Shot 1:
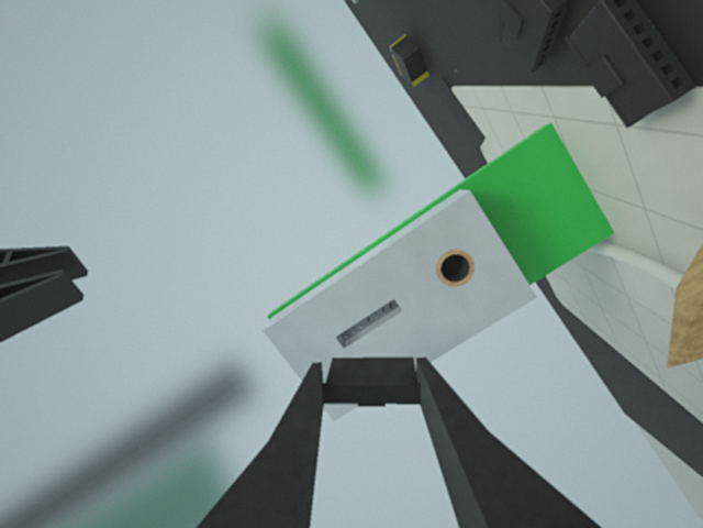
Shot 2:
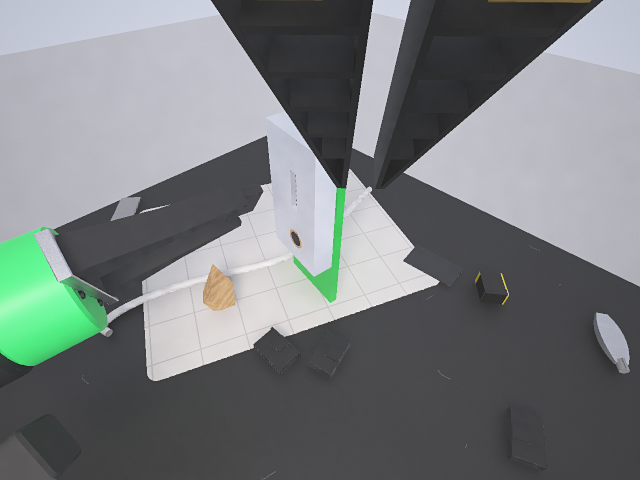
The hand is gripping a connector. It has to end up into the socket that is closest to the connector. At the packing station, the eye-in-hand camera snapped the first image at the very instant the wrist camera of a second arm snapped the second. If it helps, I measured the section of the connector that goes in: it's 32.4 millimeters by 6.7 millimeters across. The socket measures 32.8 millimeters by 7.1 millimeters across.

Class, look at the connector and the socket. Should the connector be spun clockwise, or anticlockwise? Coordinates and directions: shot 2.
anticlockwise
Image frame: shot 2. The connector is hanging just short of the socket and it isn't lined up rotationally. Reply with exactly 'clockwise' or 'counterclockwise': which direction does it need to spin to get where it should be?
counterclockwise
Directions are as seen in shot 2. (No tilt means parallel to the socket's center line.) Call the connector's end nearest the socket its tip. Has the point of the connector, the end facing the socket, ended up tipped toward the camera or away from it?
Away from it
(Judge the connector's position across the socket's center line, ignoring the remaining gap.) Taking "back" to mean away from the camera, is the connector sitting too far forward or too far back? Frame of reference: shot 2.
too far back
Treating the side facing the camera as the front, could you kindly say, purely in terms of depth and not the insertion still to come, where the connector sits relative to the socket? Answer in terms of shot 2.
Behind it
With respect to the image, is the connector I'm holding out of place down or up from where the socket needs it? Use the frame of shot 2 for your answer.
up
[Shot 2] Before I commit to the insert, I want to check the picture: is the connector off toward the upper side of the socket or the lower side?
It's off toward the upper side in the picture.
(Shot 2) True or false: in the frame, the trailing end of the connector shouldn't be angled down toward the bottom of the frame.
False
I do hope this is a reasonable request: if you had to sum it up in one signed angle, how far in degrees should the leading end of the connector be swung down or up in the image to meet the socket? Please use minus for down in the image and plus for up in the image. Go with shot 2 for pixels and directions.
+2°
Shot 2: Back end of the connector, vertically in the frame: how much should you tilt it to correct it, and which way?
2°, down
